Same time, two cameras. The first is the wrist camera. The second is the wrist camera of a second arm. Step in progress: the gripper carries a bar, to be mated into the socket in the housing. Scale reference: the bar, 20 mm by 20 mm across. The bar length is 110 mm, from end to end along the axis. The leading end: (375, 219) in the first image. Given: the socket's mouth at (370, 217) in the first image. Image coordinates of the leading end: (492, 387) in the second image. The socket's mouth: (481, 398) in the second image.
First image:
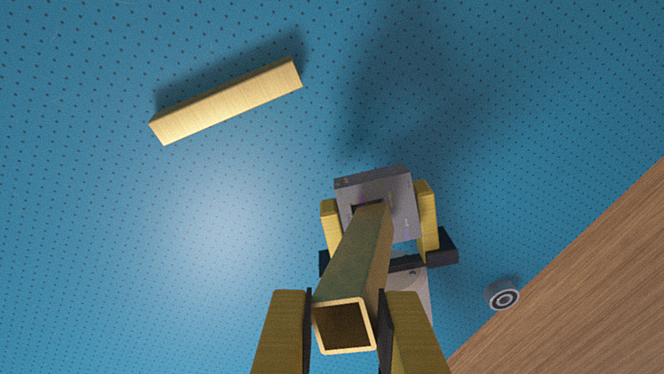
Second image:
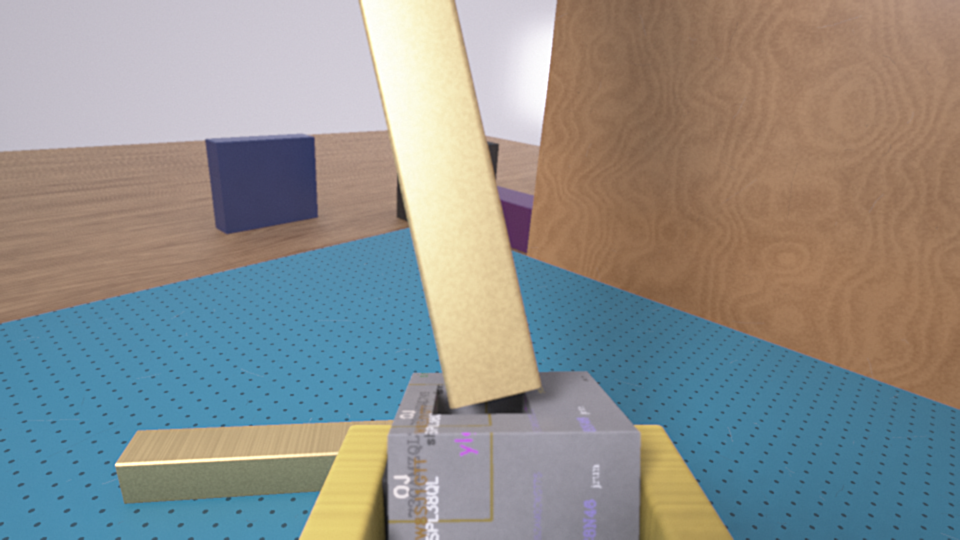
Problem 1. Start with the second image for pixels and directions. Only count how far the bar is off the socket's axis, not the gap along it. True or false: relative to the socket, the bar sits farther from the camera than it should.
False
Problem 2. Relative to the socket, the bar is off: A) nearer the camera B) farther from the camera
A
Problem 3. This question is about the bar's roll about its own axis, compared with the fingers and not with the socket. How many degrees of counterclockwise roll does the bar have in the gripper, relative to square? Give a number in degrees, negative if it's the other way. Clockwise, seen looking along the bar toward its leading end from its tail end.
17.0
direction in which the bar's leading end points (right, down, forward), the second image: [0.22, 0.98, 0.01]
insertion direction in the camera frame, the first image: [0.00, -0.26, 0.97]
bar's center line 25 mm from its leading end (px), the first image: (370, 234)
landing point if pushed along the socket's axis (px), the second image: (492, 399)
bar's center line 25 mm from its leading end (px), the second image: (468, 281)
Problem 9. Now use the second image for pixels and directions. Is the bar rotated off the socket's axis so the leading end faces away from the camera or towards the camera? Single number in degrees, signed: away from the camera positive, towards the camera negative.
-3.2
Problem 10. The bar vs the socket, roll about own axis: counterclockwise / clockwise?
counterclockwise
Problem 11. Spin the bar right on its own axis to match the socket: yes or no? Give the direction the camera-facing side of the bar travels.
no
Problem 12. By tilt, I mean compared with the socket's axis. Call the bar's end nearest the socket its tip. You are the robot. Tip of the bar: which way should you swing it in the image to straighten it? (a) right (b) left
b
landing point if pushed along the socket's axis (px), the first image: (374, 218)
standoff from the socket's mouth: 2.9 mm
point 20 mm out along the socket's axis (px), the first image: (374, 229)
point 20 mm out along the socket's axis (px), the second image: (480, 312)
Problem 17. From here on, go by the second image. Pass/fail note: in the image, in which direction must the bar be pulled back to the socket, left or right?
Left
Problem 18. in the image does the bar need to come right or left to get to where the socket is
left
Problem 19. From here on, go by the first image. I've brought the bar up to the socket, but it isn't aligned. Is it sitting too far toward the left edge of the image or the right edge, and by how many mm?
The right edge, 2.5 mm
